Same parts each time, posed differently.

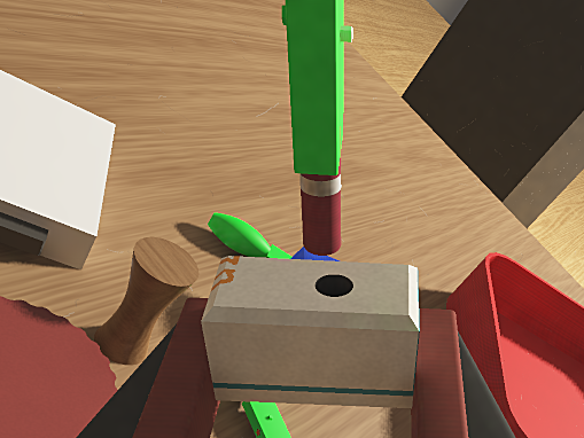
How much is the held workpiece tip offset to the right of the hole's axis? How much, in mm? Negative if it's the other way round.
-1
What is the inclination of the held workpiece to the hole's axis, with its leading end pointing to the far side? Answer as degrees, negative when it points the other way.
0
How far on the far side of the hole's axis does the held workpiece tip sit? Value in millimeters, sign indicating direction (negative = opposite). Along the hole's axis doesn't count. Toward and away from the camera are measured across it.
-4
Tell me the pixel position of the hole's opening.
(334, 285)

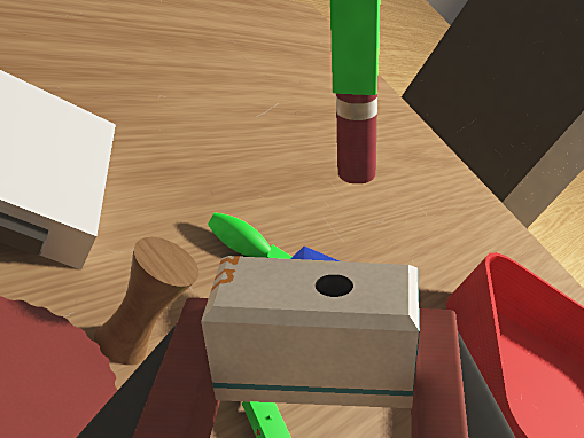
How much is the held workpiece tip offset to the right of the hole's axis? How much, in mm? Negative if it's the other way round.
+3
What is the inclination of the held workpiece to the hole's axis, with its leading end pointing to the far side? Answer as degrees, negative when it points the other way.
+2
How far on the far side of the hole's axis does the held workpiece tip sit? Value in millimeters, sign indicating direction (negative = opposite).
+1
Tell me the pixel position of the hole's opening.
(334, 285)

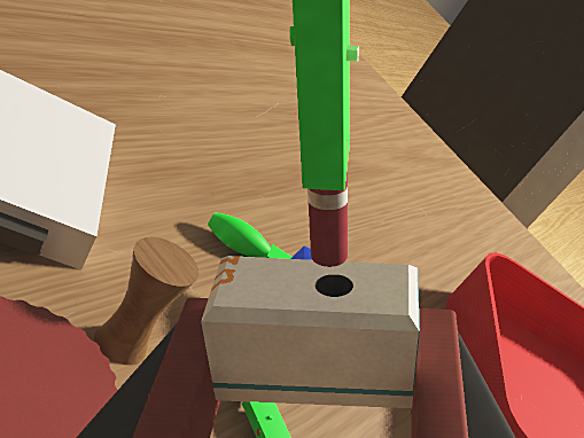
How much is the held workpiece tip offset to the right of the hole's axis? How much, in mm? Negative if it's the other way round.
-1
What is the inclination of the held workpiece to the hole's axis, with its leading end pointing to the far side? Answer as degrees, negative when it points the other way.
0
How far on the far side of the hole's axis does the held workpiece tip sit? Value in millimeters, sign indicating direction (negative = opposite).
-3
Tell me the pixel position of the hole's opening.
(334, 285)

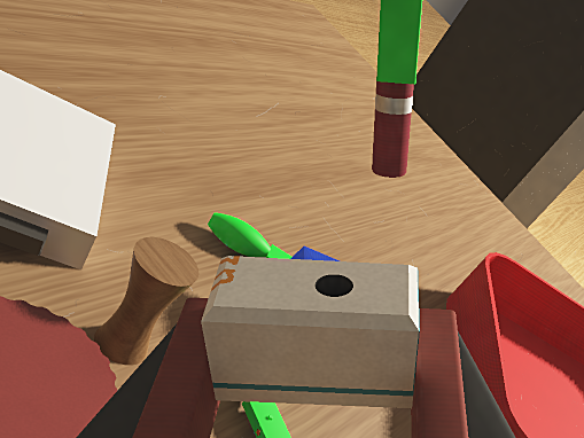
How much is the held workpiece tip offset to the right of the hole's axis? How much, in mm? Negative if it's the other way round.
+7
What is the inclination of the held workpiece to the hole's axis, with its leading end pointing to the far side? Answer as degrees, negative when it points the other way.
-9
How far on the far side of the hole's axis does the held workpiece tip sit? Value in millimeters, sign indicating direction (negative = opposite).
+9
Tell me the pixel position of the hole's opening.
(334, 285)

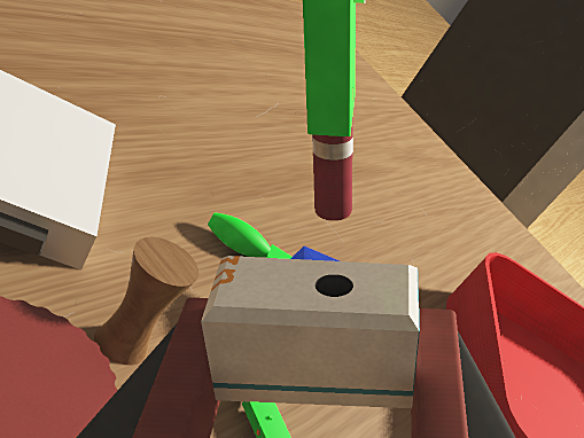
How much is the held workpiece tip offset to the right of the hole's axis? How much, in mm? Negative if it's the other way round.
0
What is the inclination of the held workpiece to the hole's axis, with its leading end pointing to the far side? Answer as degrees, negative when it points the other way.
0
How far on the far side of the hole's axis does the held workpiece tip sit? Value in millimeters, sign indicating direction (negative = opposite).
0
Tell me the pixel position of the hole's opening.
(334, 285)

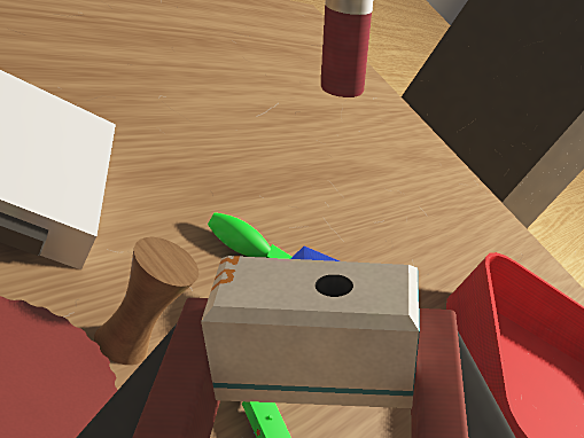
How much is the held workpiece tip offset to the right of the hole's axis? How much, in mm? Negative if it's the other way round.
+1
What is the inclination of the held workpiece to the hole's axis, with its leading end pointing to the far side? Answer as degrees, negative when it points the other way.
-1
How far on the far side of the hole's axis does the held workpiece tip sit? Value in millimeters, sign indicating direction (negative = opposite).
-2
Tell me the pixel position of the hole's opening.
(334, 285)

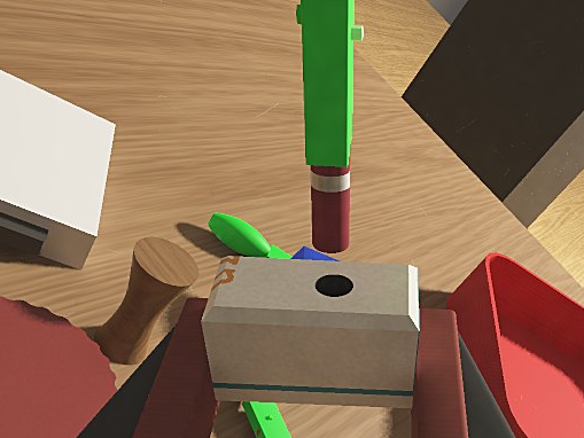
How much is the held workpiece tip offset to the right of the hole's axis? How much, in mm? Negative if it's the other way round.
0
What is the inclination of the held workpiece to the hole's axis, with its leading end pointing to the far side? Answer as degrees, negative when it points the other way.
-6
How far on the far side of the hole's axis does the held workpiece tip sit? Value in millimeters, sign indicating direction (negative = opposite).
-2
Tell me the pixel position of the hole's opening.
(334, 285)

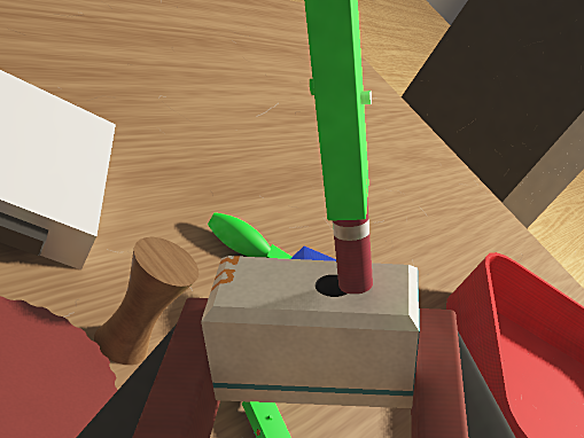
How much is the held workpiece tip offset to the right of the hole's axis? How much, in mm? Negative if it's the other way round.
+3
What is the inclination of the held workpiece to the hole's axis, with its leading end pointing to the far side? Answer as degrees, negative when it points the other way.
-5
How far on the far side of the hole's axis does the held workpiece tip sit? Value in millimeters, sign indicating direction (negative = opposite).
-1
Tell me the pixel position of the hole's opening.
(334, 285)
